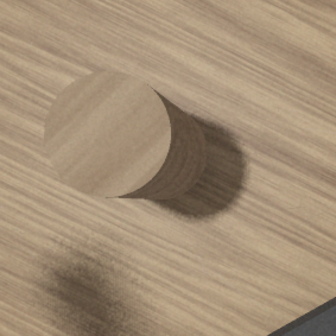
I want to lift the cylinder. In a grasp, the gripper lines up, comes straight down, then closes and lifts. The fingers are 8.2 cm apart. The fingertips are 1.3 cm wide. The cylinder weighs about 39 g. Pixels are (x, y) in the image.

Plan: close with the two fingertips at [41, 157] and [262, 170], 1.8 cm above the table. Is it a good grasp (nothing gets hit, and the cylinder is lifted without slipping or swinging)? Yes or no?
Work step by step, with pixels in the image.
Way in: clear.
The fingers overlap it by 3.9 cm from their tips.
Width at the pads: 3.7 cm
Once gripped, the pads press on it head-on.
Weight: about 39 g
Center of mass: [137, 144], 0.6 cm horizontally from the middle of where it's gripped
The pads can hold that.
Answer: Yes
